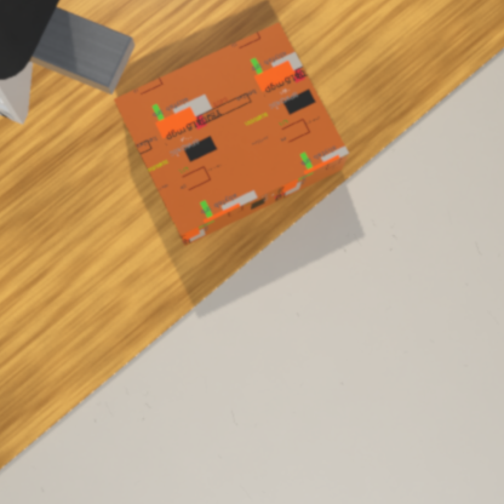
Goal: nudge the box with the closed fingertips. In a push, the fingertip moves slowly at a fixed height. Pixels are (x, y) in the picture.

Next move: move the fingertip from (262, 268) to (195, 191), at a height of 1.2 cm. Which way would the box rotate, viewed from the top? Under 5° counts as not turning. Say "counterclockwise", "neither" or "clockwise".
clockwise
